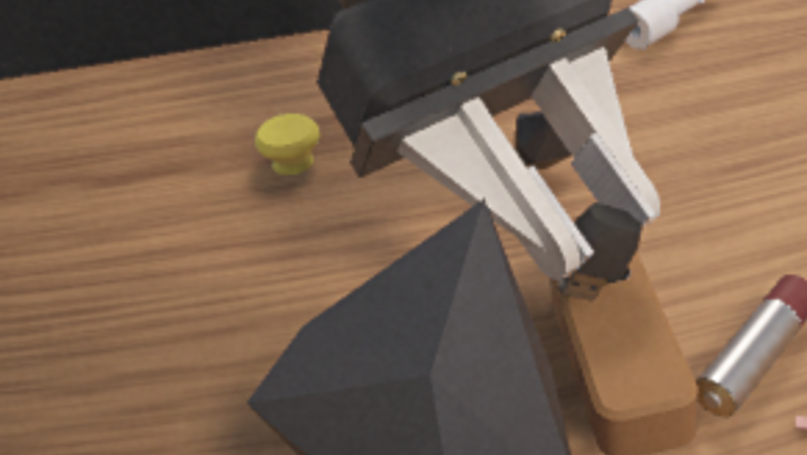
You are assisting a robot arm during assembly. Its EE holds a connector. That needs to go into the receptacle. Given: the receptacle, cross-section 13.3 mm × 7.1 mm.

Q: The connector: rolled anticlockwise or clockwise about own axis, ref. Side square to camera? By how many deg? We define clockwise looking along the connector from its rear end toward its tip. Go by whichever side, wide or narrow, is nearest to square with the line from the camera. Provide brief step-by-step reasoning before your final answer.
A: Across its tip, its midline runs from (555, 286) to (595, 295)
Square to the camera, that would run from (555, 280) to (595, 301)
So it's rolled about 29° anticlockwise
Answer: anticlockwise, 29 degrees

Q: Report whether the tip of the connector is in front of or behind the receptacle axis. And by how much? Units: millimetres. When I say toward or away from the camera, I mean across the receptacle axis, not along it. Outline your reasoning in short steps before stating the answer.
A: Tip at (575, 291), receptacle at (607, 274)
Gap along the axis ≈ 3.1 mm
Pushed straight in, it lands at (576, 298)
Its miss has a component of 22.4 px toward the viewer
Scale that way ≈ 2.33 px/mm
Offset = 22.4 / 2.33 = 9.6 mm
Answer: in front, 9.6 mm

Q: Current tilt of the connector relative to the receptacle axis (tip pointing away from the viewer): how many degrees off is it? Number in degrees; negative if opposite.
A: -7

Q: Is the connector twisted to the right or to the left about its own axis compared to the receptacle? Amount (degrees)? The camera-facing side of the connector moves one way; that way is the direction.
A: left, 2 degrees

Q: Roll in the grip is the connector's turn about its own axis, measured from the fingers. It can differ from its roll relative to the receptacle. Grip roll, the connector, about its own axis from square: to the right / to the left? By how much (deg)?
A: left, 33 degrees

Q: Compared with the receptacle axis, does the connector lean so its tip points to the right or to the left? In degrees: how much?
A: left, 28 degrees

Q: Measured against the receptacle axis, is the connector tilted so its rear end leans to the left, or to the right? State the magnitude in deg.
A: right, 28 degrees

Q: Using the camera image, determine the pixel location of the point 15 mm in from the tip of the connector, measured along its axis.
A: (597, 251)

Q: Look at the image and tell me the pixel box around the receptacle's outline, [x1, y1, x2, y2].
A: [584, 264, 629, 284]

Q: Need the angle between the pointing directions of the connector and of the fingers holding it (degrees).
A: 71 degrees

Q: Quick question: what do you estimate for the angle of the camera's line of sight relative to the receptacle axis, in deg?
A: 48 degrees

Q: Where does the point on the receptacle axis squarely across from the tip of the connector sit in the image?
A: (606, 266)

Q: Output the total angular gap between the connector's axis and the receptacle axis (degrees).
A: 28 degrees
